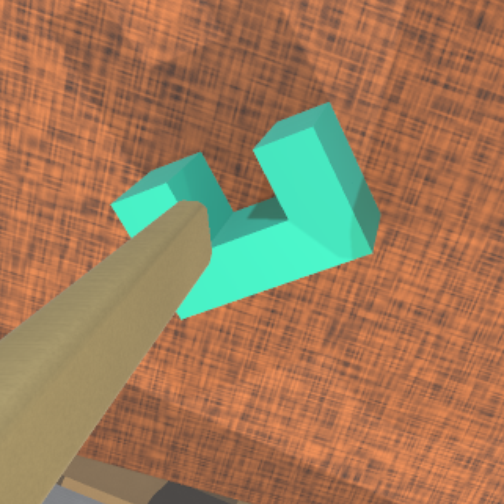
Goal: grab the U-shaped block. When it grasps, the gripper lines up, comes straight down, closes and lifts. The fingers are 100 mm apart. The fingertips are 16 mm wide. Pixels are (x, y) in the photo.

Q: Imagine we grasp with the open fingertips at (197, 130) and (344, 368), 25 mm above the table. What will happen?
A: It's held firmly, and lifts cleanly.
